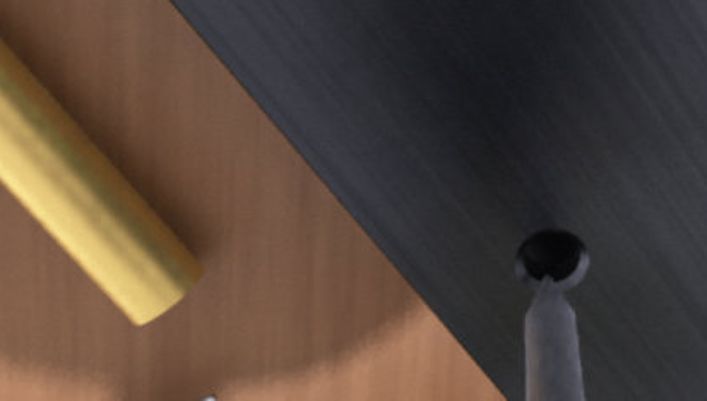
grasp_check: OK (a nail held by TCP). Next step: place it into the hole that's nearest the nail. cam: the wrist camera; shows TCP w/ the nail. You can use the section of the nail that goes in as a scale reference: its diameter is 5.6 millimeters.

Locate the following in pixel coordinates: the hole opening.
[552, 261]
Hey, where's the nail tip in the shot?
[547, 278]
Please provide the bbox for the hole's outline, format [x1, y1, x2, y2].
[522, 235, 580, 287]
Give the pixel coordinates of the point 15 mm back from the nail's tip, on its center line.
[552, 359]
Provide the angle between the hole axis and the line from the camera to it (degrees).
31°
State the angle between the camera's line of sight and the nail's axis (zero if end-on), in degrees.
33°
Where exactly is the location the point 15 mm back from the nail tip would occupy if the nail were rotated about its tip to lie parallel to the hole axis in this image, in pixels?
[551, 356]
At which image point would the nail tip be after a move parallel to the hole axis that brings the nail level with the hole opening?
[546, 267]
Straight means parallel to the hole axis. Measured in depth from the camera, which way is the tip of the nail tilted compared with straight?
Toward the camera
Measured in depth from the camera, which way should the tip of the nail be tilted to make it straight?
Away from the camera
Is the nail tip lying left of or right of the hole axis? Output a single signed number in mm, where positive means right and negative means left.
-1
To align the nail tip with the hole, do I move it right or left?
Right
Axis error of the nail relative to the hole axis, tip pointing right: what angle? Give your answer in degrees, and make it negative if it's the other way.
0
